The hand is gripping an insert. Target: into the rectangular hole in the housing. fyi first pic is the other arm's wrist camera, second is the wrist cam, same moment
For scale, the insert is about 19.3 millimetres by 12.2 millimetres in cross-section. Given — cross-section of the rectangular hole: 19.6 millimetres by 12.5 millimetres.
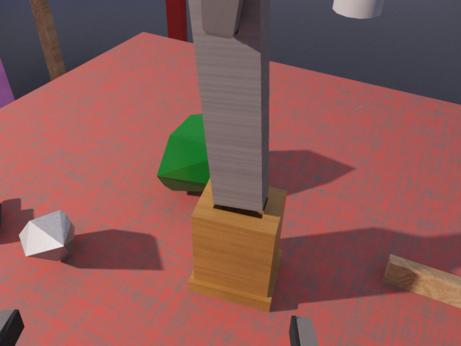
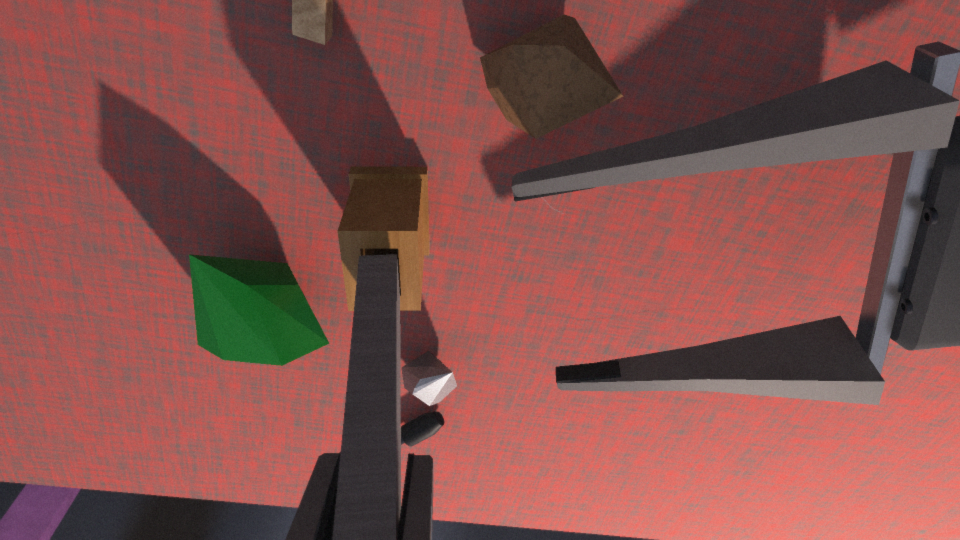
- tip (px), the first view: [241, 196]
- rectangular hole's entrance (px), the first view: [241, 202]
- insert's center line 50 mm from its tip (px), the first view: [234, 84]
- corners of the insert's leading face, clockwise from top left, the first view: [222, 182], [268, 189], [262, 212], [213, 203]
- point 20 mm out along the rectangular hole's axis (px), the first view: [243, 163]
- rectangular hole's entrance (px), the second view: [381, 272]
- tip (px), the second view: [380, 278]
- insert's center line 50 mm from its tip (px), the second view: [375, 397]
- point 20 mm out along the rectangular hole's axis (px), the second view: [375, 309]
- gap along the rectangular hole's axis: 3.2 mm
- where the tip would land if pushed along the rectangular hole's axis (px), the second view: [381, 272]
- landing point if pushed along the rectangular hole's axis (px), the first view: [241, 202]

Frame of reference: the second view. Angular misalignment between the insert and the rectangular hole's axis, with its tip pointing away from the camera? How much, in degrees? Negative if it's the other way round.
-3

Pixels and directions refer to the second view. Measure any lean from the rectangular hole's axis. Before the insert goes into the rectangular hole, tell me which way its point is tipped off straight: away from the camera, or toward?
Toward

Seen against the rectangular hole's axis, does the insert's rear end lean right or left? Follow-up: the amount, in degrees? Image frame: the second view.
right, 5°

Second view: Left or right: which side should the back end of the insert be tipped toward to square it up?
Left
